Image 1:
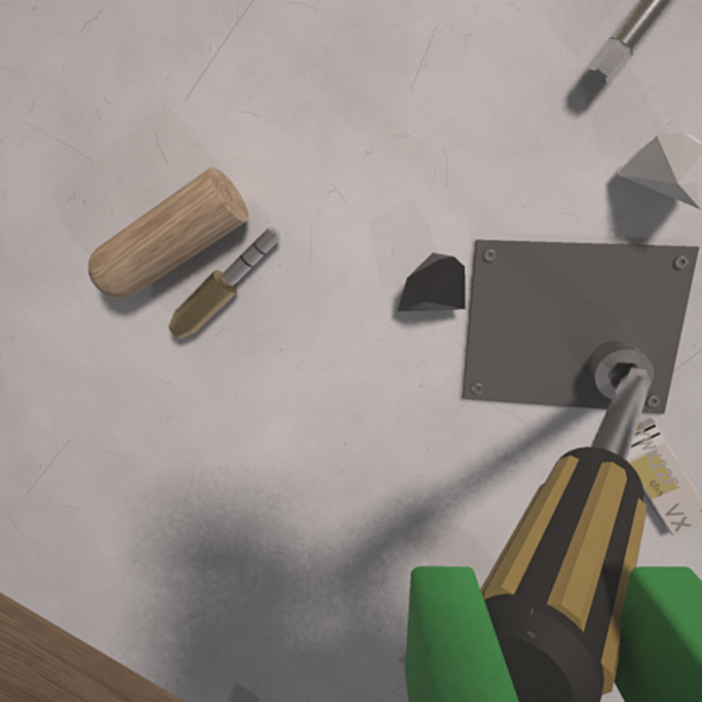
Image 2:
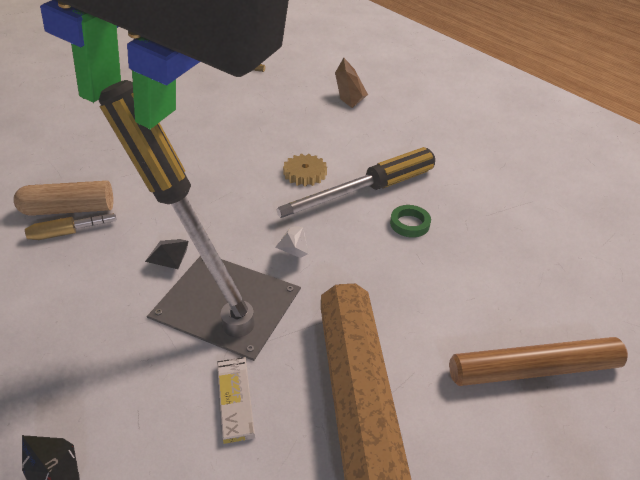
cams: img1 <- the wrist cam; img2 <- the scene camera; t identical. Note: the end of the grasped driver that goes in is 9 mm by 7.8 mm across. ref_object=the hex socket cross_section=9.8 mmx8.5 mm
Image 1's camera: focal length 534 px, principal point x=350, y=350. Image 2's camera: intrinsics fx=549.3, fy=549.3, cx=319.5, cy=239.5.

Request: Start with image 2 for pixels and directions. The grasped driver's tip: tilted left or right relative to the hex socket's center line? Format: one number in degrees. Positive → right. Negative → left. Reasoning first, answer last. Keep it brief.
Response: Tip at x=242, y=312
50 mm back along its center line: x=205, y=247
If it were straight, that would be at x=235, y=253
The difference has a component of 29.4 px left
At about 1.84 px/mm, that's 29.4 / 1.84 = 16.0 mm
Its back end leans asin(16.0 / 50) = 19° that way, so its tip points right
So: 19
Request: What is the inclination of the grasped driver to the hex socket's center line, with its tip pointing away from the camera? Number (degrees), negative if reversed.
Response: -14
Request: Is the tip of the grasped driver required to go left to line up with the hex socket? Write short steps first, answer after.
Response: Tip at x=242, y=312, hex socket at x=237, y=312
Gap along the axis ≈ 1.7 mm
Pushed straight in, it lands at x=242, y=314
Its miss has a component of 5.0 px right
Scale that way ≈ 1.66 px/mm
Offset = 5.0 / 1.66 = 3.0 mm
So: Yes
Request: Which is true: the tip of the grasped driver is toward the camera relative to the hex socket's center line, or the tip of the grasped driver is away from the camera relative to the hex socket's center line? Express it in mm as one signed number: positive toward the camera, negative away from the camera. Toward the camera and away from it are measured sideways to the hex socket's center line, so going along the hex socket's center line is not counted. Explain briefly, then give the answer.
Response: Image 2: tip at x=242, y=312, hex socket at x=237, y=312
Image 1: tip at x=636, y=378, hex socket at x=624, y=375
Let g be the gap along the axis, d the offset away from image 2's camera, and s the offset to the right in image 2
s ≈ 3.0 mm
In image 2 it looks -0.7 mm out along the axis: 0.65 g + 0.76 d - 0.01 s = -0.7
In image 1 it looks 3.4 mm out along the axis: 0.44 g - 0.88 d + 0.17 s = 3.4
Solving: g = 1.8 mm, d = -2.4 mm
So: 2.4
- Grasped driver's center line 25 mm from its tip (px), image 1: x=628, y=400
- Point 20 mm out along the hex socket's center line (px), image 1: x=643, y=396
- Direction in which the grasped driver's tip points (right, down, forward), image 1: [0.54, -0.24, 0.81]
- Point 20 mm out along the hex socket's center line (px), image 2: x=234, y=290
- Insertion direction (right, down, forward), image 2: [-0.02, 0.74, 0.68]
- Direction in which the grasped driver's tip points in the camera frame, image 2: [0.34, 0.79, 0.50]
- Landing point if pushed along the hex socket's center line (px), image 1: x=635, y=376
